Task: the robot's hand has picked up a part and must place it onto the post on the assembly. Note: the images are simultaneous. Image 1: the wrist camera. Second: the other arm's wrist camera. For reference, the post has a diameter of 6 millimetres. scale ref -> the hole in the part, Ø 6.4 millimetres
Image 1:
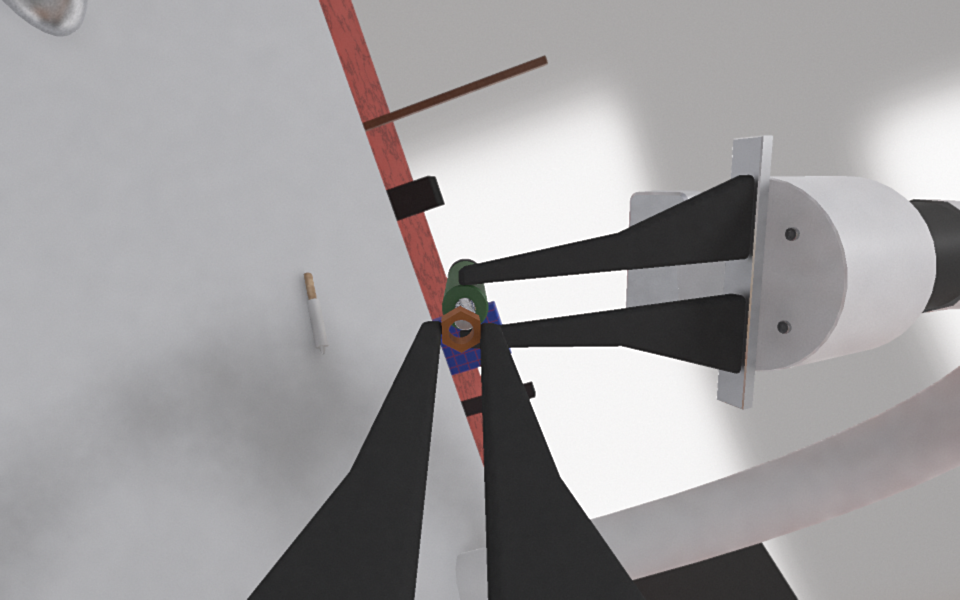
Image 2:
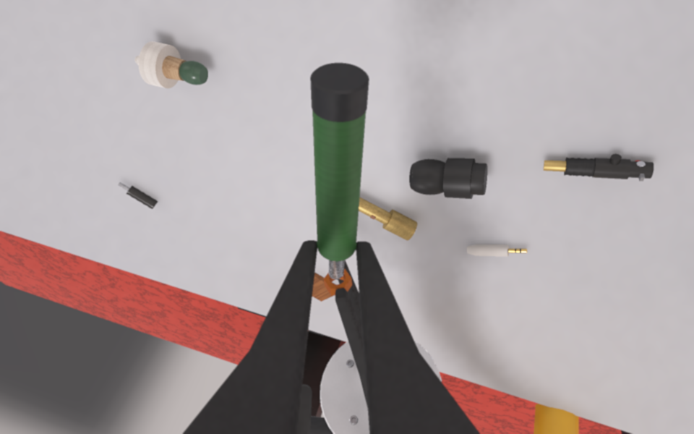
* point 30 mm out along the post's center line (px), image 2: [335, 312]
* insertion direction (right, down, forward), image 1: [-0.02, -0.18, 0.98]
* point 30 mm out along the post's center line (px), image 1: [464, 350]
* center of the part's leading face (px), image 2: [337, 277]
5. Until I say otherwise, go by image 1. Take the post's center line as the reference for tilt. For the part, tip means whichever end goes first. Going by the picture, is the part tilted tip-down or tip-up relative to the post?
tip-up
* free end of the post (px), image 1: [465, 319]
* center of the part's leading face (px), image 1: [460, 325]
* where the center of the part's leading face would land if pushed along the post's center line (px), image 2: [337, 270]
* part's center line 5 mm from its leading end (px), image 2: [338, 285]
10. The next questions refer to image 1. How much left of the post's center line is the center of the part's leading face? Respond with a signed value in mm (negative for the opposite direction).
1.2
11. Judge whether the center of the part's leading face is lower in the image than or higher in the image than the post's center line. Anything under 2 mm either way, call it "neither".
neither
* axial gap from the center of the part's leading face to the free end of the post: 4.8 mm
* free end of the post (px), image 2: [336, 273]
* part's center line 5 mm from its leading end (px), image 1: [461, 332]
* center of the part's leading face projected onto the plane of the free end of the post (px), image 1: [460, 321]
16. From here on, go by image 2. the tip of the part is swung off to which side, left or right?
left
